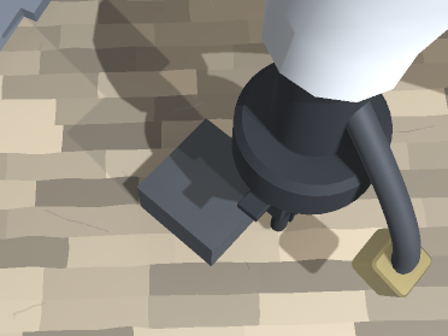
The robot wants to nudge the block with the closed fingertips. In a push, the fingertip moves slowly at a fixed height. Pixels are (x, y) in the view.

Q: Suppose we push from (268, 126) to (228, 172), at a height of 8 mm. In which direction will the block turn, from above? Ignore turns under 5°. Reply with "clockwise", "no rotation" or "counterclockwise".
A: no rotation
